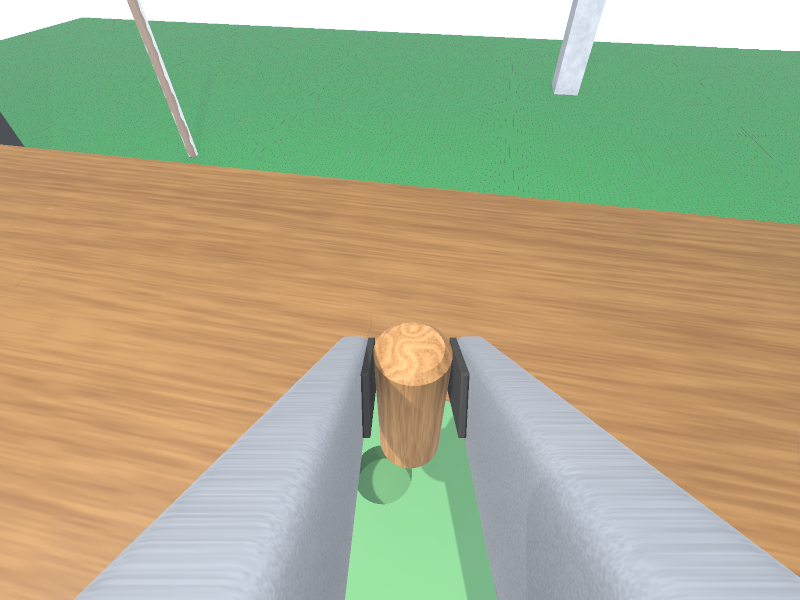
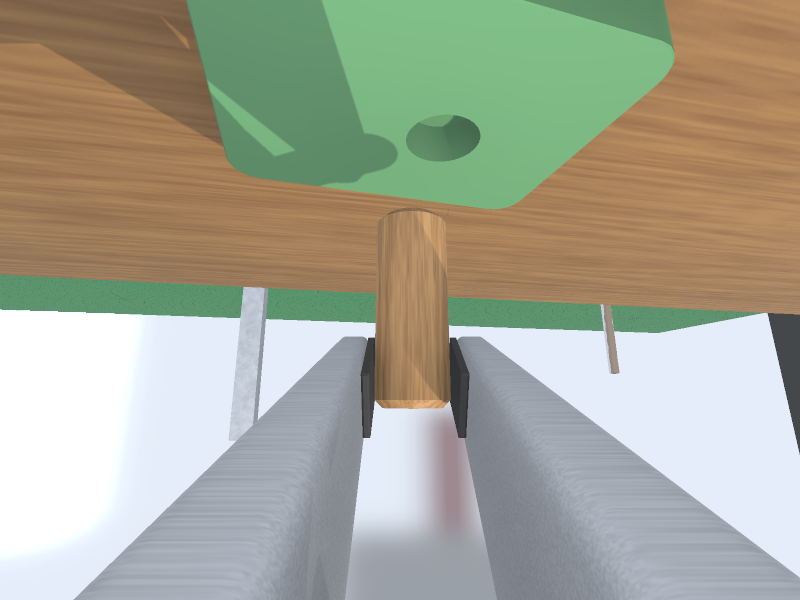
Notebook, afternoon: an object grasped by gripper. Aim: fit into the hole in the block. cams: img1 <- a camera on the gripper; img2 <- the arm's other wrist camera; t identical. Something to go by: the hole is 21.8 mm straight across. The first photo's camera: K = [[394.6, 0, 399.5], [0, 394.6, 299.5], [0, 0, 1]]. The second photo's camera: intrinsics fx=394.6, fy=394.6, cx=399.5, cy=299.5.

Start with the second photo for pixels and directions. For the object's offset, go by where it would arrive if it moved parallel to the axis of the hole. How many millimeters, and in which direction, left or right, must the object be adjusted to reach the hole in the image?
10 mm, right
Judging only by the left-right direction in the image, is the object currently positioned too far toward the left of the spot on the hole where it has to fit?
Yes
